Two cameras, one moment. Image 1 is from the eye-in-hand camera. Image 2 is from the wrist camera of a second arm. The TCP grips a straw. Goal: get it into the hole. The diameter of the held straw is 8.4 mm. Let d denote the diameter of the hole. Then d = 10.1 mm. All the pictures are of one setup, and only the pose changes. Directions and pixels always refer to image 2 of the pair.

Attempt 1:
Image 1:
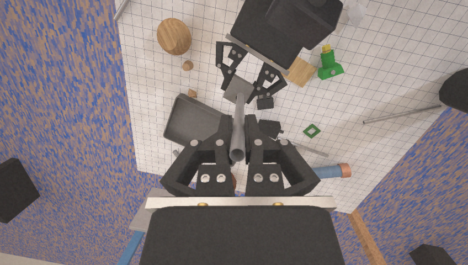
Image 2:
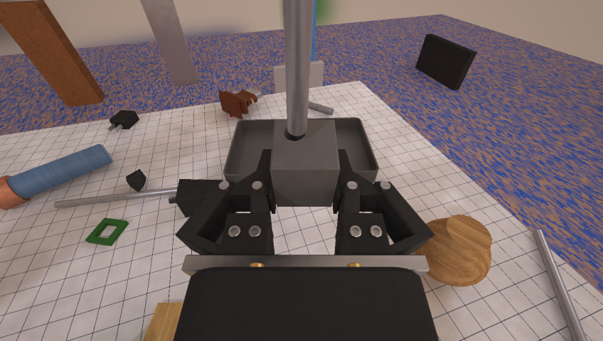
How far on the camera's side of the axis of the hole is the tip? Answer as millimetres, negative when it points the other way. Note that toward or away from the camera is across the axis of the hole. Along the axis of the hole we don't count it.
4.1
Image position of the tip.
(297, 128)
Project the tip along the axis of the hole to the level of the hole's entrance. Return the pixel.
(297, 139)
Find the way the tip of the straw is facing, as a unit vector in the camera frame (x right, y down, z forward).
[-0.02, 0.60, 0.80]
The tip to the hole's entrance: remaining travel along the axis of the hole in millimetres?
6.6 mm

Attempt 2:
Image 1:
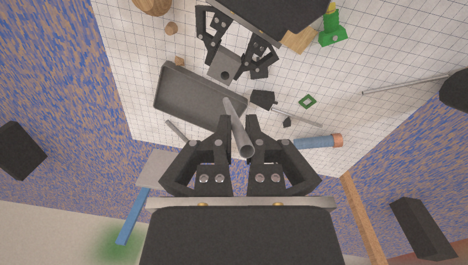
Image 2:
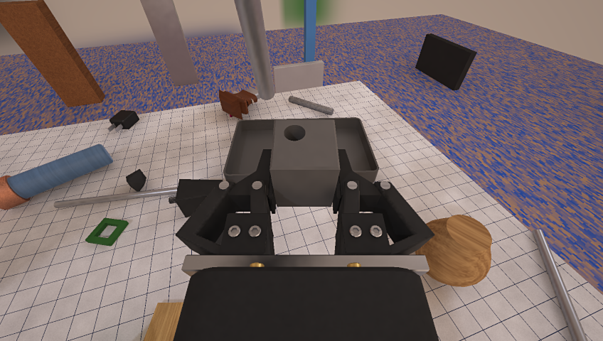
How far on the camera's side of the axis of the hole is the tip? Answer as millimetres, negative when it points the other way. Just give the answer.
-27.5
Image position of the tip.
(266, 93)
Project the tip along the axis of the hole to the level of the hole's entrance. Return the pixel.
(267, 96)
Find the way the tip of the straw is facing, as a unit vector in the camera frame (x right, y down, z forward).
[-0.01, 0.32, 0.95]
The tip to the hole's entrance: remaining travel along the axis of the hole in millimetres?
2.1 mm

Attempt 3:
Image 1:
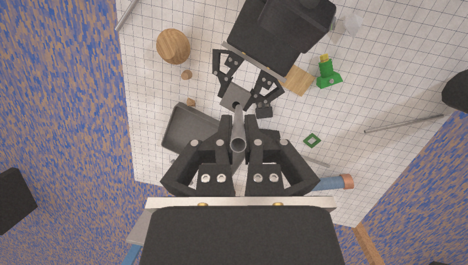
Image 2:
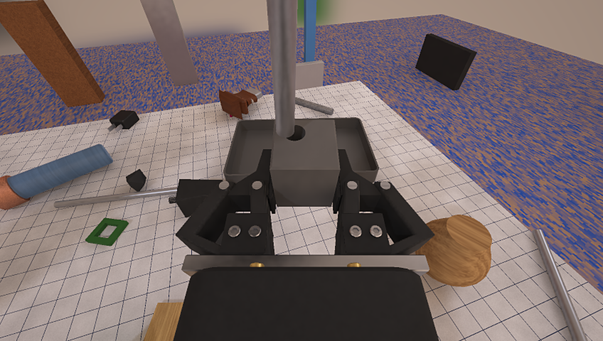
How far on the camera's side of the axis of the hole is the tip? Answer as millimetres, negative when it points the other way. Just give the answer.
-1.2
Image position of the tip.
(285, 130)
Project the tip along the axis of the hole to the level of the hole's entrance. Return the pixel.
(285, 131)
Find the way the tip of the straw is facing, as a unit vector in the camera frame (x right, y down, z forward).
[-0.04, 0.52, 0.85]
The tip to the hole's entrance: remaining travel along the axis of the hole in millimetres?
0.4 mm

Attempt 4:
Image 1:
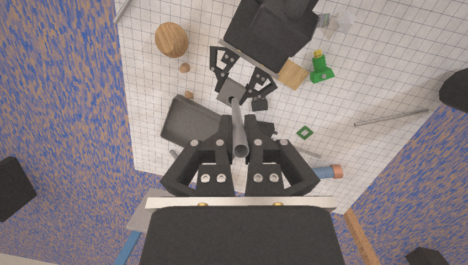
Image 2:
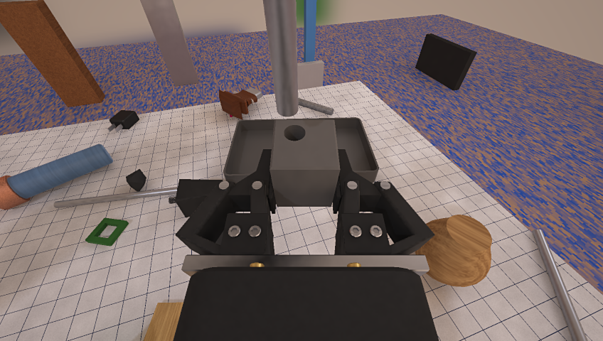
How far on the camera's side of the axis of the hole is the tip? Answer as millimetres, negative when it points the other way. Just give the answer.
4.4
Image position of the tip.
(287, 109)
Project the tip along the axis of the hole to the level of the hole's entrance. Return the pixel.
(289, 140)
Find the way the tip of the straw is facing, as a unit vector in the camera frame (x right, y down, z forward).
[0.01, 0.53, 0.85]
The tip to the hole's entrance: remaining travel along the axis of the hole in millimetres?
17.8 mm

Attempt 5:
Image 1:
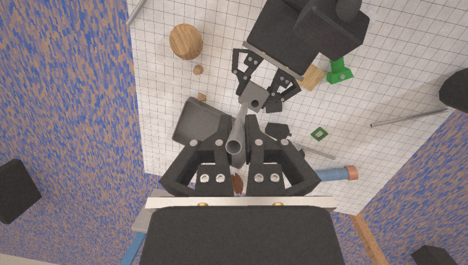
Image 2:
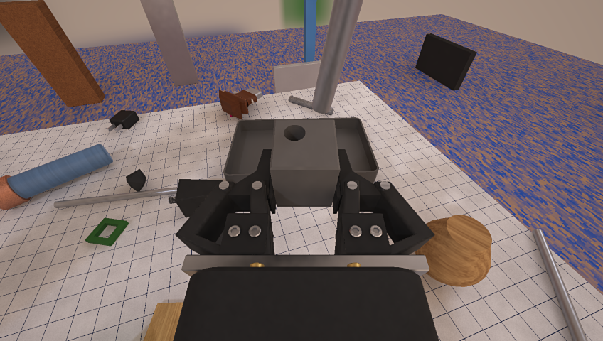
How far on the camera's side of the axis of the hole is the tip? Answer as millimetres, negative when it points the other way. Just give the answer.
-6.5
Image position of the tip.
(321, 106)
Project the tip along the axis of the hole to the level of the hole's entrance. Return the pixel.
(319, 123)
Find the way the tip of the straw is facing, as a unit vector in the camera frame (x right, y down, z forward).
[-0.13, 0.53, 0.84]
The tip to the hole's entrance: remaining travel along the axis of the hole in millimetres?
10.0 mm

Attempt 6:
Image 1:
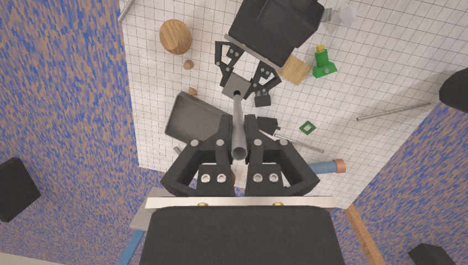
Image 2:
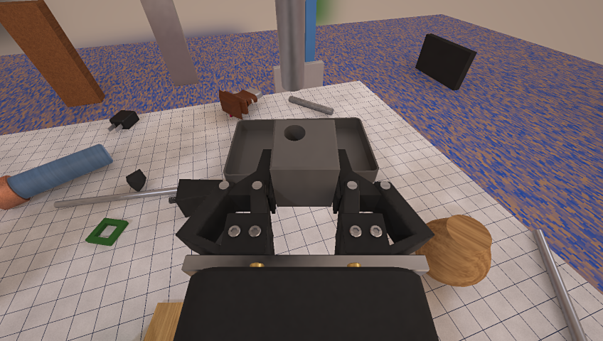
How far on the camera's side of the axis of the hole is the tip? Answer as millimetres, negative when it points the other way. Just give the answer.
0.0
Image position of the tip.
(292, 84)
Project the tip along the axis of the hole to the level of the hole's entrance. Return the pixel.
(294, 132)
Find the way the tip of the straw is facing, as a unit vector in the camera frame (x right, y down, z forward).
[0.00, 0.57, 0.82]
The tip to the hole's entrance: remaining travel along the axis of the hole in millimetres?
25.6 mm
